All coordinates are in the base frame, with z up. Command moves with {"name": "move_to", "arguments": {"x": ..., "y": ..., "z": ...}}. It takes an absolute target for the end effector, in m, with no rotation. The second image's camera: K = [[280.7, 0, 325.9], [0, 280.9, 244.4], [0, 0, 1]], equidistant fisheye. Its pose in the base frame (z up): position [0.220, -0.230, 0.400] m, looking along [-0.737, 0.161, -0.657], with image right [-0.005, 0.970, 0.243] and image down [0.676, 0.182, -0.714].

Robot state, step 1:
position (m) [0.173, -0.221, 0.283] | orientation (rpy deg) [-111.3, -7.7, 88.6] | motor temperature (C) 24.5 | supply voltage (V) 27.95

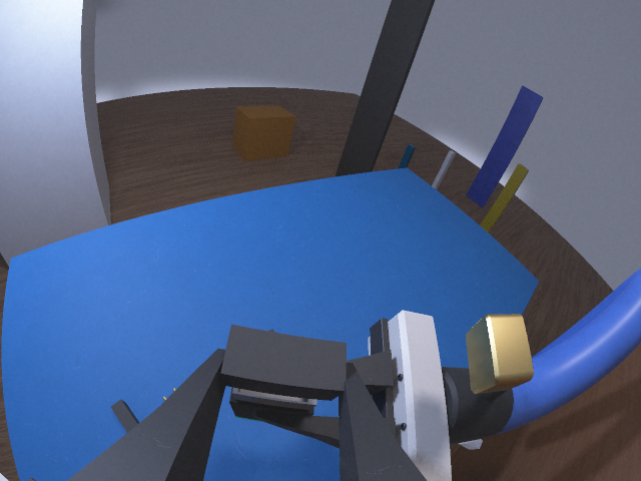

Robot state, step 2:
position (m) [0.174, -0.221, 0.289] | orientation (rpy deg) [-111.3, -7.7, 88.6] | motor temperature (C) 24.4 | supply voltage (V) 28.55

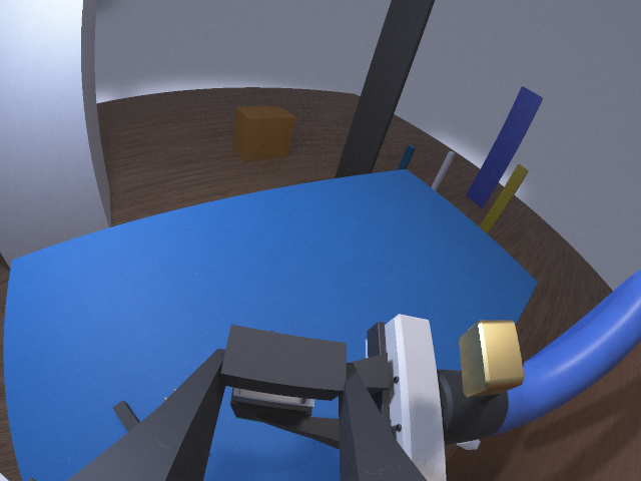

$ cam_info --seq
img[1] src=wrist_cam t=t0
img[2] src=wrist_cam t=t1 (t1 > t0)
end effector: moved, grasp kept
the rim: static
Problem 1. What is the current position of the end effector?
[0.174, -0.221, 0.289]
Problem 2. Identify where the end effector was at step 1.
[0.173, -0.221, 0.283]
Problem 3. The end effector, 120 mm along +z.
{"name": "move_to", "arguments": {"x": 0.174, "y": -0.221, "z": 0.409}}
